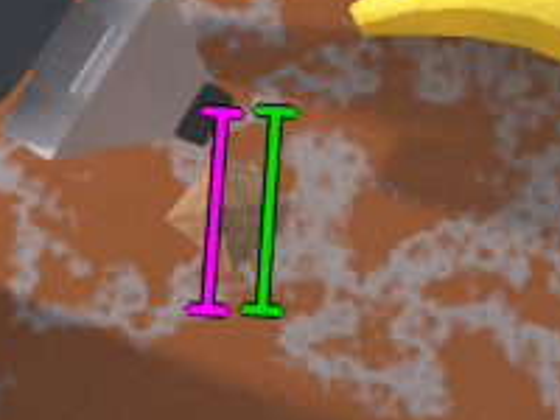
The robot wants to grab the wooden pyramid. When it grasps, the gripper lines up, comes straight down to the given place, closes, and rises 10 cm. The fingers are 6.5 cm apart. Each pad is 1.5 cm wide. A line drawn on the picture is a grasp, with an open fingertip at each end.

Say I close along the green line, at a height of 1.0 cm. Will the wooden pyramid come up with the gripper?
No.
